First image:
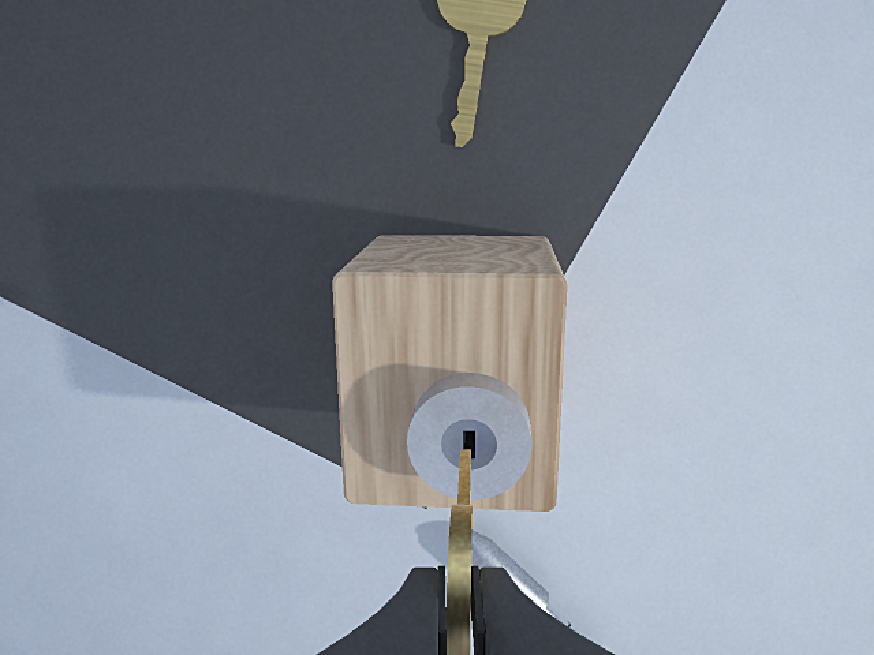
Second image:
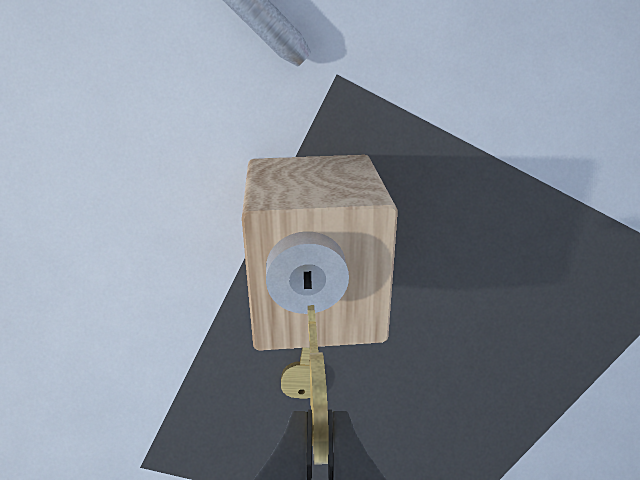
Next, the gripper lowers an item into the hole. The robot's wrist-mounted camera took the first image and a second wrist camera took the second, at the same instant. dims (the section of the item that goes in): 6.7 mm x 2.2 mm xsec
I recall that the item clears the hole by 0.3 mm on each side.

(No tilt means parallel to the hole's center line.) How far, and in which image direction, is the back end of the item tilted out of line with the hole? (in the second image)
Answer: 1.5° to the left

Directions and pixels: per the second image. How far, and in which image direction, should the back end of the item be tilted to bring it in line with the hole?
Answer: 1.5° to the right

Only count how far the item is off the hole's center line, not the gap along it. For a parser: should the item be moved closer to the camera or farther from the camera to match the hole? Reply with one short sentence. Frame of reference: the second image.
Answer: It should be moved closer to the camera.

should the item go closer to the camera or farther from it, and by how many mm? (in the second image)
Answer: closer to the camera, 3.0 mm

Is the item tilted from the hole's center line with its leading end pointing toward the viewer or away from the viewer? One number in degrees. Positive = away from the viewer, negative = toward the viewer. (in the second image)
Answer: 1.1
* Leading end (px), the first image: [465, 456]
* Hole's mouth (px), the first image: [469, 444]
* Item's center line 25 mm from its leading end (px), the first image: [463, 527]
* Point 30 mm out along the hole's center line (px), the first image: [461, 518]
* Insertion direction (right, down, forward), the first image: [0.09, -0.29, 0.95]
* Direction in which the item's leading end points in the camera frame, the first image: [0.06, -0.30, 0.95]
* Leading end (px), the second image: [310, 307]
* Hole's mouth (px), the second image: [307, 280]
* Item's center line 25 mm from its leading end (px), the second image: [314, 360]
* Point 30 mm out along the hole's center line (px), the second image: [314, 337]
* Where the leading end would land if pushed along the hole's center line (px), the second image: [308, 287]
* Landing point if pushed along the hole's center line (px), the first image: [468, 432]

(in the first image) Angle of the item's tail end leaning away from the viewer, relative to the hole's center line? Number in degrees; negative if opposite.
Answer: 0.9
